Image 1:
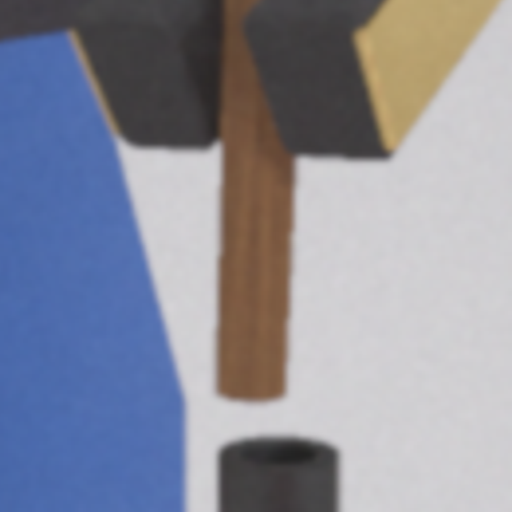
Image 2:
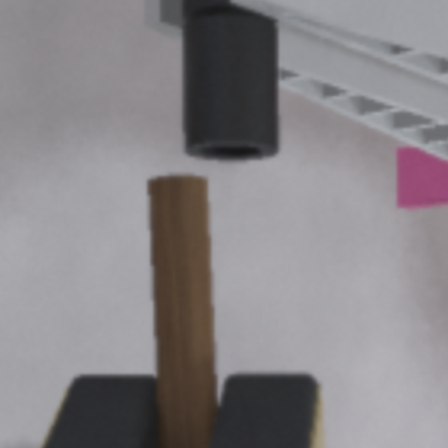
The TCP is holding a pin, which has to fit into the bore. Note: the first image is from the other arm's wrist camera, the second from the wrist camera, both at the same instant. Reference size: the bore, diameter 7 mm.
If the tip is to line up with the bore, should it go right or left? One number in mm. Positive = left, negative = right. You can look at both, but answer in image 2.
-6.2
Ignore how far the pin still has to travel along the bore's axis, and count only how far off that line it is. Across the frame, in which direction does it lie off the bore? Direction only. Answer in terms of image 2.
left
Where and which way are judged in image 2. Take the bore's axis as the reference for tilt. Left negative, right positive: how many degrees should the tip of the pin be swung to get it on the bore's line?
2°
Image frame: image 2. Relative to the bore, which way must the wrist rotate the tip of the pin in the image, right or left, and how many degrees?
Right, 2 degrees
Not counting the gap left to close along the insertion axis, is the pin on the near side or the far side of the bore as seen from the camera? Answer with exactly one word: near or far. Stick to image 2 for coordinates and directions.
near
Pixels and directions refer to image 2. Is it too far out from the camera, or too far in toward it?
Too far in toward the camera, 2.8 mm.
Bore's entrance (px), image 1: (278, 452)
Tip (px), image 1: (250, 393)
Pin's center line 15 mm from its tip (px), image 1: (256, 232)
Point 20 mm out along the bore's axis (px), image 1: (281, 227)
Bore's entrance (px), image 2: (231, 151)
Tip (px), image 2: (177, 180)
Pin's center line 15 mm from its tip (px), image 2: (183, 312)
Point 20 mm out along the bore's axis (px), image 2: (232, 324)
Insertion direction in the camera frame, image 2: [-0.01, -1.00, 0.02]
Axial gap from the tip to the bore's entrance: 3.9 mm
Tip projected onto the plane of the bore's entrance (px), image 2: (177, 146)
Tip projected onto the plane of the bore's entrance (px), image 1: (250, 432)
